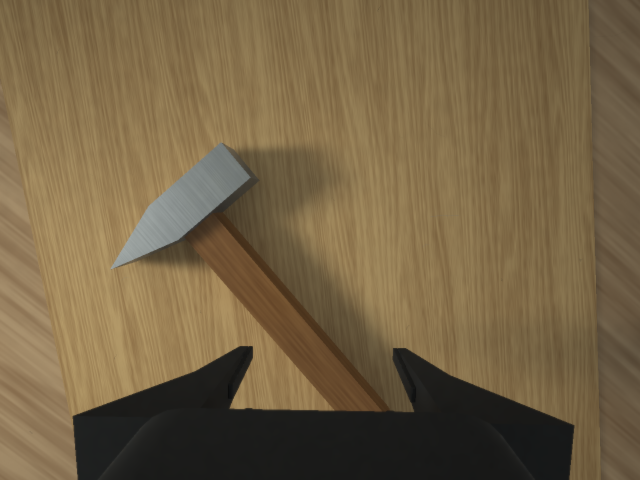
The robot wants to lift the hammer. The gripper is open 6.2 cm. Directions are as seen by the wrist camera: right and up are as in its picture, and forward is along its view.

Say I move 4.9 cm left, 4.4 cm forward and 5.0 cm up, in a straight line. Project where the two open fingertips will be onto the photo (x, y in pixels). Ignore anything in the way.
(184, 239) and (291, 239)

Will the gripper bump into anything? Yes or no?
Yes
